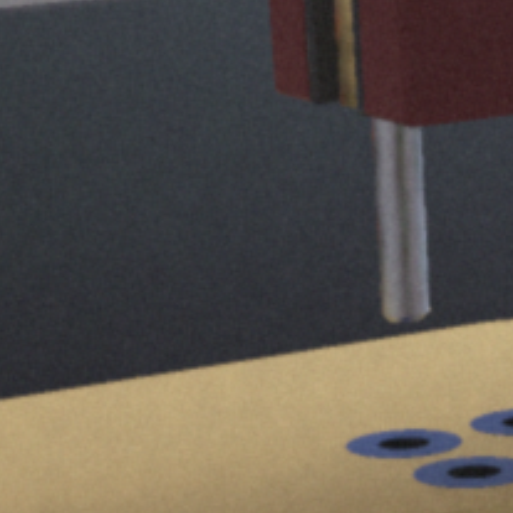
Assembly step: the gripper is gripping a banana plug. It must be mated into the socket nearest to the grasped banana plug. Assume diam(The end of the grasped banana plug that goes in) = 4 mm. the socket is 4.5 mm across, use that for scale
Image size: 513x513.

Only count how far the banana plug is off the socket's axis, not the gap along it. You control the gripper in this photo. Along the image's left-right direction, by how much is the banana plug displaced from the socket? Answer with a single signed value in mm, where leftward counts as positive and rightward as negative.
-1 mm
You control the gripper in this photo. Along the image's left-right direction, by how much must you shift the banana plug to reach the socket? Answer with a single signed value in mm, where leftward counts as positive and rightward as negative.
+1 mm
